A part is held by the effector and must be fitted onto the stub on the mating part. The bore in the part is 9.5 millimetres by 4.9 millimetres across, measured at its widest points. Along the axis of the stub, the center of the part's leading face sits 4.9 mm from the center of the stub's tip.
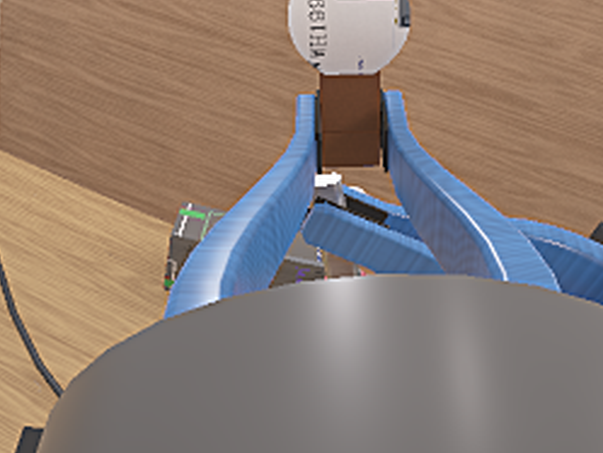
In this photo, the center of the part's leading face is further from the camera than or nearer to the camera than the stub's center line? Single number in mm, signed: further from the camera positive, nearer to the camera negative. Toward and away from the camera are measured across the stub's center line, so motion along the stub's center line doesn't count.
-1.0
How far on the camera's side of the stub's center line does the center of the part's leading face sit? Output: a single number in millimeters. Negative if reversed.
1.0
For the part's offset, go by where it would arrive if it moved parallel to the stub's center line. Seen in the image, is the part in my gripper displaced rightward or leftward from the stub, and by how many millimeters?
Rightward, 7.7 mm
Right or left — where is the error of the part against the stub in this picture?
Right
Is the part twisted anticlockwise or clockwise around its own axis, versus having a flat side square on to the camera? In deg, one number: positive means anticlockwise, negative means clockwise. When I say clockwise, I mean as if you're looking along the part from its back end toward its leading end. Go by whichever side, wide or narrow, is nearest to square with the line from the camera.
1
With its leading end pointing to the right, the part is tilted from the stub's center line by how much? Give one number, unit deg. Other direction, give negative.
-9
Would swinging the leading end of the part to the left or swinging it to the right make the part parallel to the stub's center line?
right
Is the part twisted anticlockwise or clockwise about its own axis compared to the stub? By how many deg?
0 degrees
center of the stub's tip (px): (321, 180)
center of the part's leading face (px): (350, 157)
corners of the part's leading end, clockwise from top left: (322, 149), (378, 147), (380, 167), (322, 168)
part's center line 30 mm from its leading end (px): (348, 36)
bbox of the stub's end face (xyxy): [303, 173, 340, 187]
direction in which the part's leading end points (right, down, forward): [0.04, 0.90, 0.43]
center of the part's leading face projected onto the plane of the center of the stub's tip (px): (354, 175)
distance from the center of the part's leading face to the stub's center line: 7.7 mm
